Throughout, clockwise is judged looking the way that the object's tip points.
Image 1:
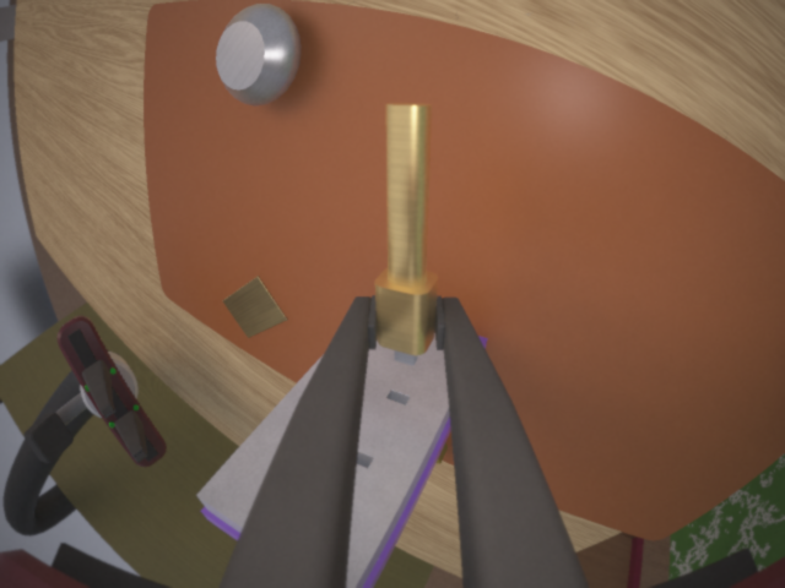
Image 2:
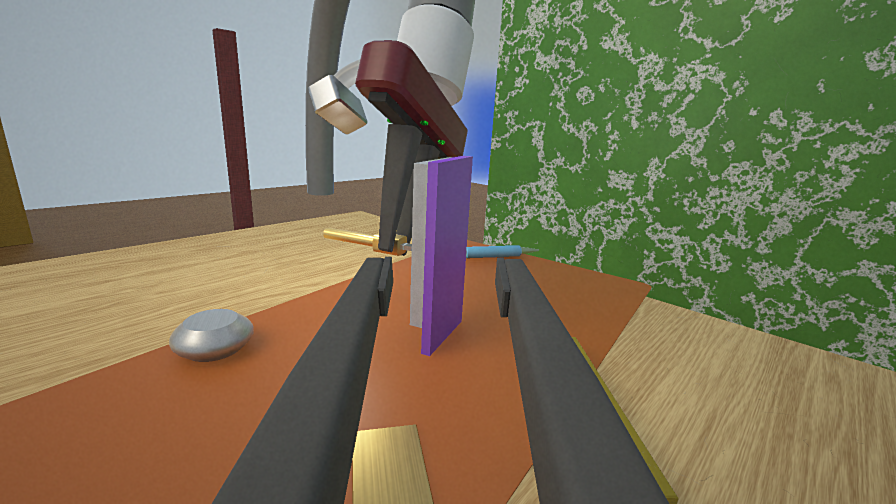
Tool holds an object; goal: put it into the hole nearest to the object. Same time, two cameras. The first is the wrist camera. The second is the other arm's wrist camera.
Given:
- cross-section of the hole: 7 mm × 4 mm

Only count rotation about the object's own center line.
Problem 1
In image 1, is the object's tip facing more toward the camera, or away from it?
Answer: away

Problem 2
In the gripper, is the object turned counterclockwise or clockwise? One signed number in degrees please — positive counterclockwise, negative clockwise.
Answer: -22
